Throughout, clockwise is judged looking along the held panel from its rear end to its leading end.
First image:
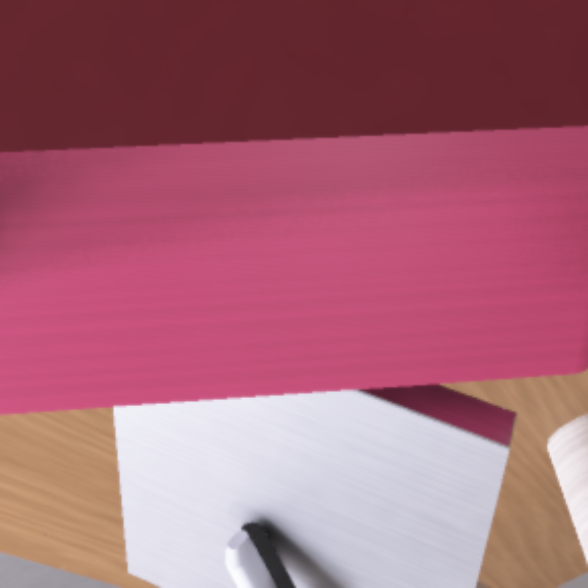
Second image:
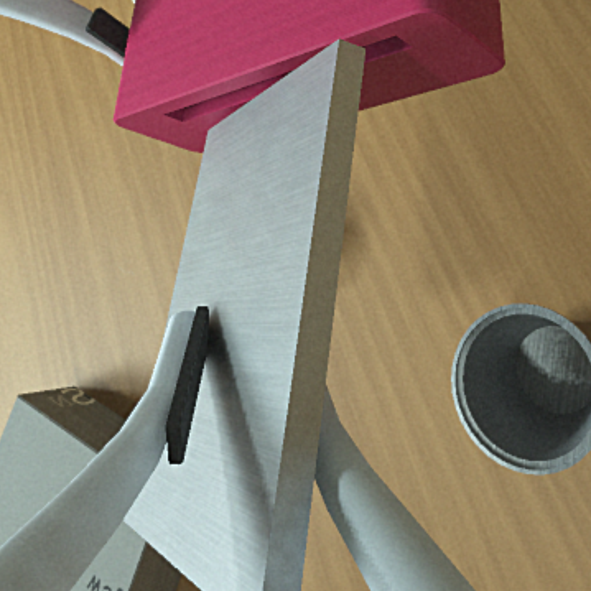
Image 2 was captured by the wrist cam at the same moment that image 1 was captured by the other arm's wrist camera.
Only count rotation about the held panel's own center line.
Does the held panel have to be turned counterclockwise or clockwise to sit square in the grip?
counterclockwise

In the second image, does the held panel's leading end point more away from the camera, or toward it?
away

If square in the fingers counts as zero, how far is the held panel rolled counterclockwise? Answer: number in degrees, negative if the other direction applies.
-28
